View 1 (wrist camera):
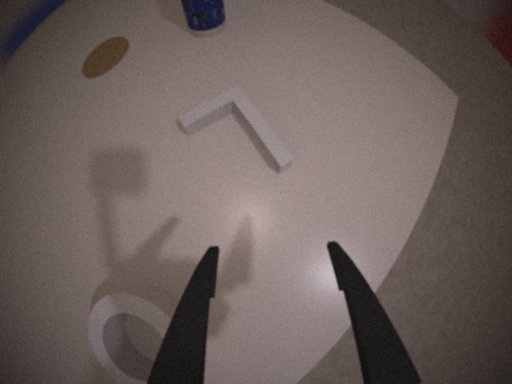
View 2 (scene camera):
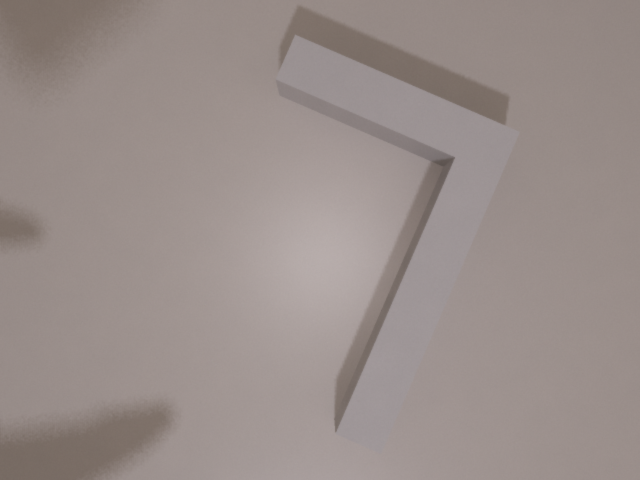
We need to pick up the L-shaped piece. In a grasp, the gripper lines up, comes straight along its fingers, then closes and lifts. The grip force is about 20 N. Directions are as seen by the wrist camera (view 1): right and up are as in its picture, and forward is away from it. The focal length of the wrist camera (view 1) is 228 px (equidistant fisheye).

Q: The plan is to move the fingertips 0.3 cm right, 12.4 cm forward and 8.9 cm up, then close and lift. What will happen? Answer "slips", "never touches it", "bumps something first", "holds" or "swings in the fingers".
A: holds
